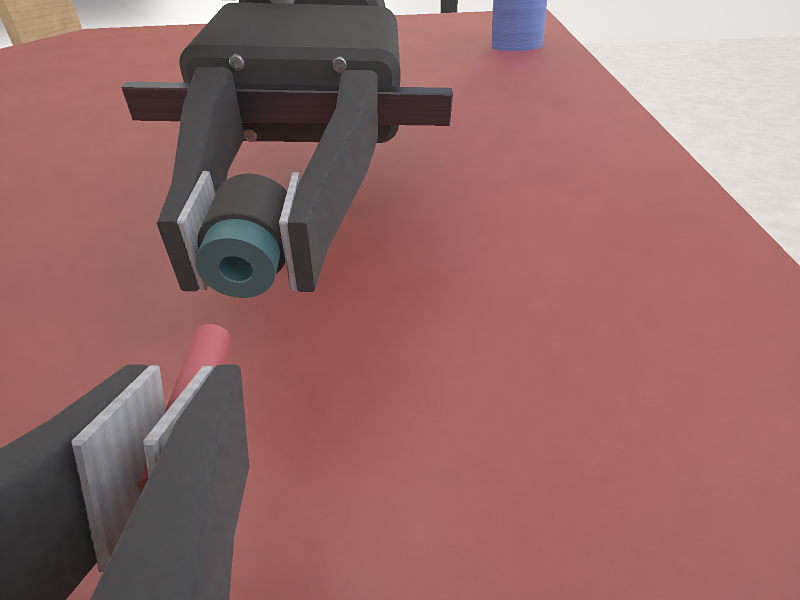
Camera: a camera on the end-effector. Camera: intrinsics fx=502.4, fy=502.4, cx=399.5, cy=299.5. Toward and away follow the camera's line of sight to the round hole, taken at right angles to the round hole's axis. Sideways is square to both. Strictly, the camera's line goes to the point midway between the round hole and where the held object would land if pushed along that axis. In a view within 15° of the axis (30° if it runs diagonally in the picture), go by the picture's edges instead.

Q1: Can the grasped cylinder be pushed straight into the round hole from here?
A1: Yes. It's lined up and straight, so guide it straight in.

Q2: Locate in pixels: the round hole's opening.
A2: [235, 269]

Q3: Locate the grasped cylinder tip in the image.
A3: [213, 336]

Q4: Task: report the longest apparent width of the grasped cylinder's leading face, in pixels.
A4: 38 px

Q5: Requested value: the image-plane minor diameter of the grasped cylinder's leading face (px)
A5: 23 px

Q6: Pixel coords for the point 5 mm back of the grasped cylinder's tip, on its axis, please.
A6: [206, 356]

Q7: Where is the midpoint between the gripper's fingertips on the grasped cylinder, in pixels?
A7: [188, 419]

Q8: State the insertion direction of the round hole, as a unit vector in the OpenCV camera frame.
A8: [-0.02, -0.69, 0.73]

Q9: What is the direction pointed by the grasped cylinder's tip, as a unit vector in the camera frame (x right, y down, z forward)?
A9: [-0.02, -0.69, 0.73]

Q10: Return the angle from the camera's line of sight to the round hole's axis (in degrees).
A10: 43 degrees

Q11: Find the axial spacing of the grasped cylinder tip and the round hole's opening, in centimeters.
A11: 1.96 cm

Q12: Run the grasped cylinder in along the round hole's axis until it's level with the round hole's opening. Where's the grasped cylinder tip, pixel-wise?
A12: [235, 269]

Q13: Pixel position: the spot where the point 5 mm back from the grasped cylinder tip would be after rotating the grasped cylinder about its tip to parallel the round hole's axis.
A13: [206, 356]
